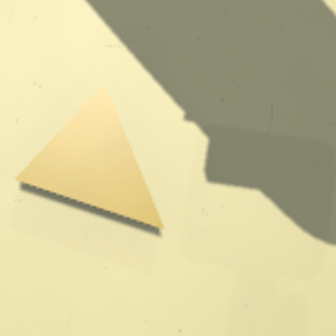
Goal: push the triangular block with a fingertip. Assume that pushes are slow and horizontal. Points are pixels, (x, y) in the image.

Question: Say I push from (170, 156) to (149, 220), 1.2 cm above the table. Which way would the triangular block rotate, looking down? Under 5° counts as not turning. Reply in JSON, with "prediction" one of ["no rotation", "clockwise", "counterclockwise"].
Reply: {"prediction": "clockwise"}
